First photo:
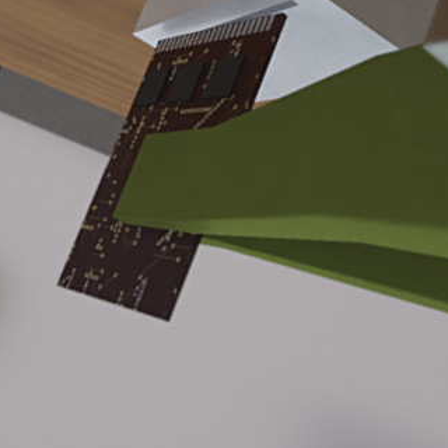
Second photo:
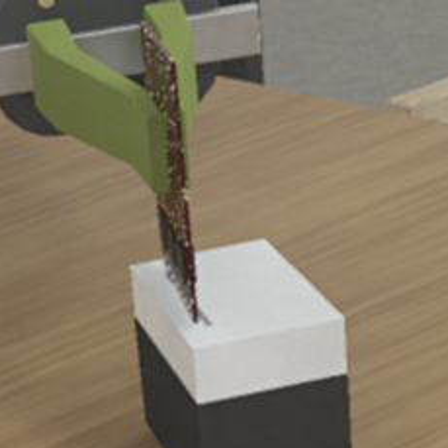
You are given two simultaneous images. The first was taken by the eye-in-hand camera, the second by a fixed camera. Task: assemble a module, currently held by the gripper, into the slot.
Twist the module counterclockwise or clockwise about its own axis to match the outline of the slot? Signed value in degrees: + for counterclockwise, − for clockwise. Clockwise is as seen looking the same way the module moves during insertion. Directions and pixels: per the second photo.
5

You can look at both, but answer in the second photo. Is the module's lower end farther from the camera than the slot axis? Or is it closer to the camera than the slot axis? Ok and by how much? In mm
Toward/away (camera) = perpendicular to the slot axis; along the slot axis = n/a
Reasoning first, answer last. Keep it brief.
The second photo: leading end at [180, 293], slot at [186, 296]
The first photo: leading end at [216, 28], slot at [230, 24]
Let g be the gap along the axis, d the offset away from the second photo's camera, and s the offset to the right in the second photo
s ≈ -1.5 mm
In the second photo it looks 1.0 mm out along the axis: 0.93 g + 0.37 d = 1.0
In the first photo it looks 2.2 mm out along the axis: 0.91 g - 0.31 d + 0.27 s = 2.2
Solving: g = 2.0 mm, d = -2.4 mm
So: 2.4 mm closer

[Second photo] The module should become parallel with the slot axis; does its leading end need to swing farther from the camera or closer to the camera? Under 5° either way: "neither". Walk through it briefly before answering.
If it were straight, the module would be seen about 69° from end-on
It's seen about 69° from end-on
Its tail end leans 69 - 69 = 0°
So: neither

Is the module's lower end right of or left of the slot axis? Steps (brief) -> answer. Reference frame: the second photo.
Leading end at [180, 293], slot at [186, 296]
Gap along the axis ≈ 2.0 mm
Pushed straight in, it lands at [181, 300]
Its miss has a component of 5.4 px left
Scale that way ≈ 3.62 px/mm
Offset = 5.4 / 3.62 = 1.5 mm
So: left
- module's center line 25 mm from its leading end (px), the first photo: [178, 124]
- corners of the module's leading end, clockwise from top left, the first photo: [159, 39], [281, 11], [286, 15], [164, 42]
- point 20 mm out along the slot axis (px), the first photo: [200, 100]
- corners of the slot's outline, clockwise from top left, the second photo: [160, 269], [167, 268], [214, 325], [206, 326]
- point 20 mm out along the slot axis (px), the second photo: [179, 227]
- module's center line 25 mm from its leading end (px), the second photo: [172, 205]
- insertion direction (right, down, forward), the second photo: [0.13, 0.85, 0.51]
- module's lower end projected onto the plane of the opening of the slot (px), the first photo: [219, 21]

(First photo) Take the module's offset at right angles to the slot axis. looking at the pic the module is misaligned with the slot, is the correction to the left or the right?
to the right
